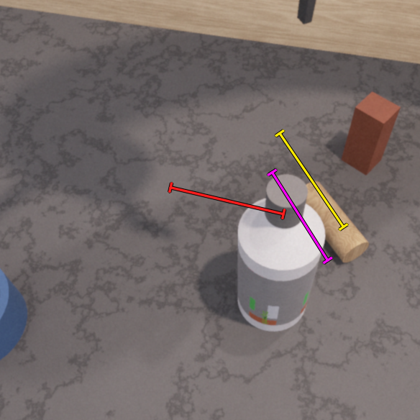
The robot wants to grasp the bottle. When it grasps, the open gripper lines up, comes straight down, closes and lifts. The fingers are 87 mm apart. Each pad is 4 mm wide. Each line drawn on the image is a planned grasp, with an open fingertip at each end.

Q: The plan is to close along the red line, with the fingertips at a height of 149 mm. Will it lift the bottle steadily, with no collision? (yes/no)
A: no
